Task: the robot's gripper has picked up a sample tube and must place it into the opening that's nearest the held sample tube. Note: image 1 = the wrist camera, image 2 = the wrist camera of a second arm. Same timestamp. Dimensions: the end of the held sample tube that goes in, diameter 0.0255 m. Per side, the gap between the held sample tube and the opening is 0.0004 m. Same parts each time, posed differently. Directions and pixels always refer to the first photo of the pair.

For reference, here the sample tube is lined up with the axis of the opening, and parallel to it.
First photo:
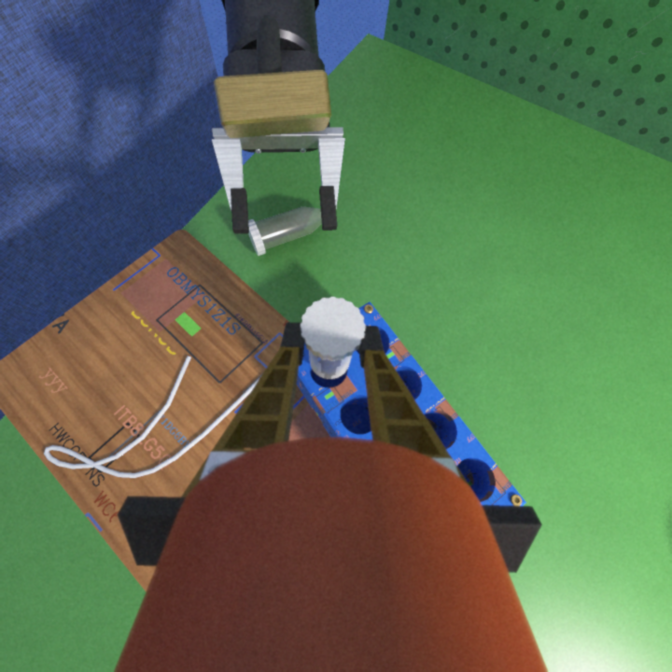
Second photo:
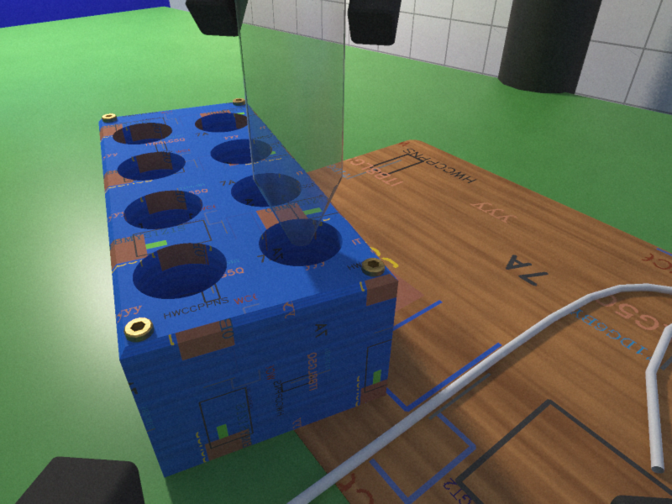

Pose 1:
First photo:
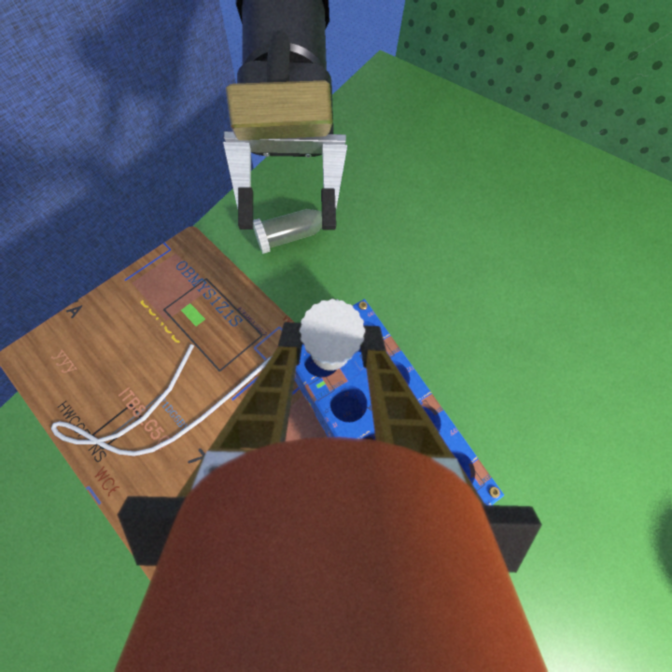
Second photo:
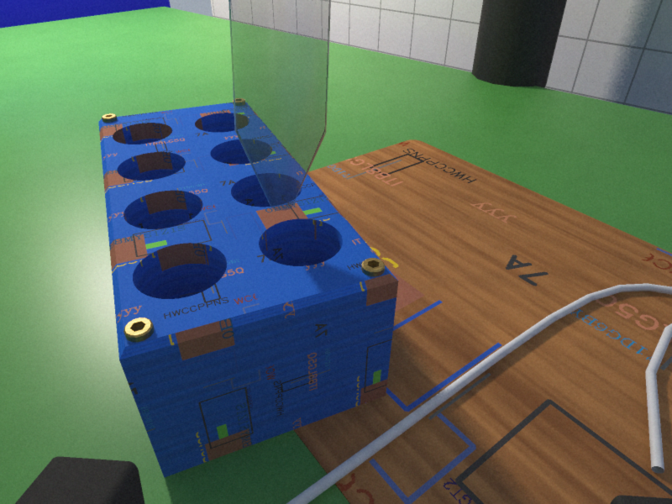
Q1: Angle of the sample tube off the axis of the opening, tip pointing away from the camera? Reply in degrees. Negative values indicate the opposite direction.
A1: 10
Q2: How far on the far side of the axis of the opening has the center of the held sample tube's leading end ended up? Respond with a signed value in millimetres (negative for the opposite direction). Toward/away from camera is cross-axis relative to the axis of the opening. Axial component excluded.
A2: -1
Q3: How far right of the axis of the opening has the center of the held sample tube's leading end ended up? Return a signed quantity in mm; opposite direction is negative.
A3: 6
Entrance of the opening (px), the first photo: (321, 360)

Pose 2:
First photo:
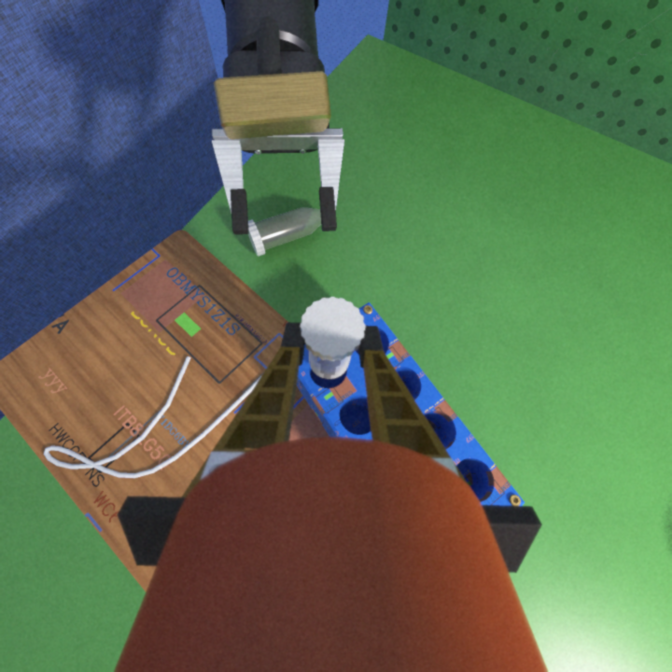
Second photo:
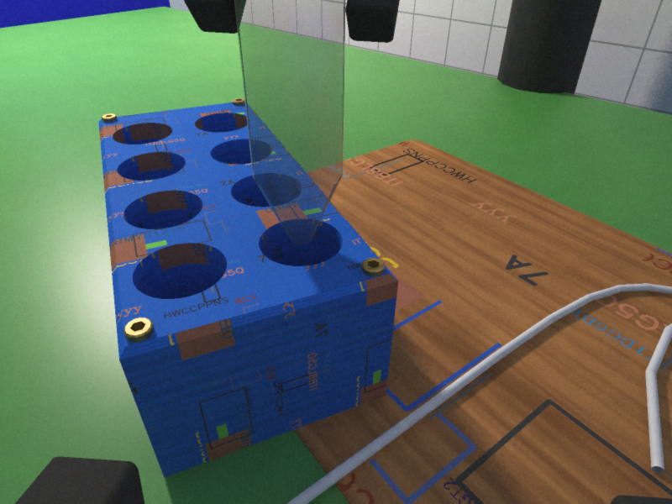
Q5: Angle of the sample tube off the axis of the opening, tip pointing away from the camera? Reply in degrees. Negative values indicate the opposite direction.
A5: 0
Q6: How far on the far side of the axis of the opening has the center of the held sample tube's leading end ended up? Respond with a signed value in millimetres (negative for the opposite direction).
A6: 0
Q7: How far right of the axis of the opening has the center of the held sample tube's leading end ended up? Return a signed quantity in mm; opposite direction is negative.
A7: 0
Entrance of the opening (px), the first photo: (328, 369)
